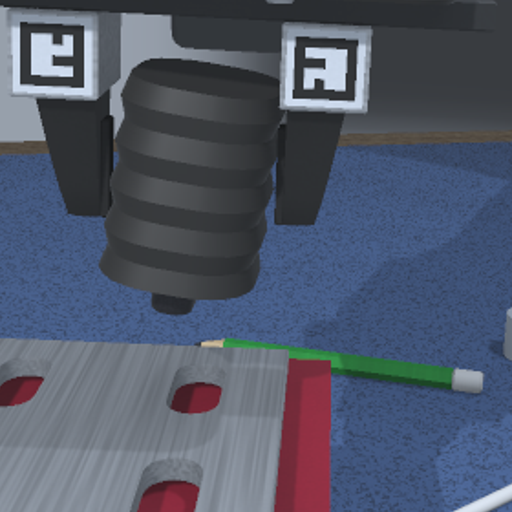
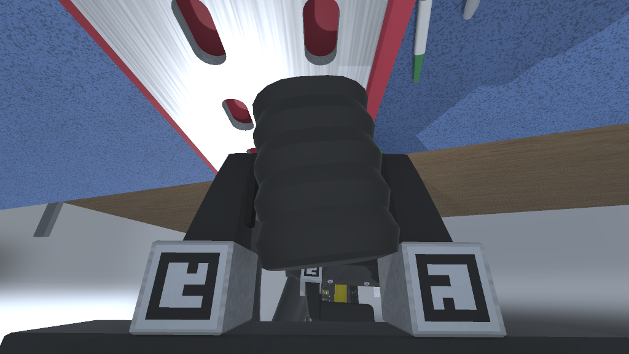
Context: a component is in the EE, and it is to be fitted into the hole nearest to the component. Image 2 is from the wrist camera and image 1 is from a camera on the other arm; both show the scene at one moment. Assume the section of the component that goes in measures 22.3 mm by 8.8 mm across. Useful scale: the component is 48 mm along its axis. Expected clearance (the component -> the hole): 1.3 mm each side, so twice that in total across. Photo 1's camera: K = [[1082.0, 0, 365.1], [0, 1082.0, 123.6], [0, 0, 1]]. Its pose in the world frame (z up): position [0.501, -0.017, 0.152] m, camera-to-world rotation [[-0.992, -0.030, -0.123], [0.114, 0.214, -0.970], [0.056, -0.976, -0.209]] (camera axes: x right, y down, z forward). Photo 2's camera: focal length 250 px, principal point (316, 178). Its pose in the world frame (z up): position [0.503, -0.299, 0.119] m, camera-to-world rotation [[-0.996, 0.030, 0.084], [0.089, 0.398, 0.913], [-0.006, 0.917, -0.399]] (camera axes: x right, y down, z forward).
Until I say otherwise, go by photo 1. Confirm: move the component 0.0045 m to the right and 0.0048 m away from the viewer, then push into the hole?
No. Swing the component's tail end 7° to the left, pivoting on its tip. Twist it 3° anticlockwise, as seen from its tail end. Then make that move, and push it straight in.
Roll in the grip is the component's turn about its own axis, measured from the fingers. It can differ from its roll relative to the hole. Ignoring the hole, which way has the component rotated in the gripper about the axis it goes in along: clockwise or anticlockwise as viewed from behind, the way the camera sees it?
clockwise
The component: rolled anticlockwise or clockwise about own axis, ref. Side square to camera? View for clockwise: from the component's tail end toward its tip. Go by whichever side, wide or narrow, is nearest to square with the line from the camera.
clockwise
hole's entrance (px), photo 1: (196, 387)
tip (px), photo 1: (177, 295)
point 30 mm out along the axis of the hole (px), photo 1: (200, 259)
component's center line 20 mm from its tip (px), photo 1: (191, 206)
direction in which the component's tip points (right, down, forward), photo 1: [-0.17, 0.96, 0.21]
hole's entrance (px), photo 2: (320, 34)
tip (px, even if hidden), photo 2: (308, 102)
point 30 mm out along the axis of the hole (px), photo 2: (320, 107)
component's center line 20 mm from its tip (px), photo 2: (315, 159)
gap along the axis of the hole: 0.0236 m
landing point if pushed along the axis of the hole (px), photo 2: (309, 48)
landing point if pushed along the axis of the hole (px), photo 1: (175, 397)
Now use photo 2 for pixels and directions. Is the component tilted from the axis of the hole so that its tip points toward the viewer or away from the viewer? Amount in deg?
0°
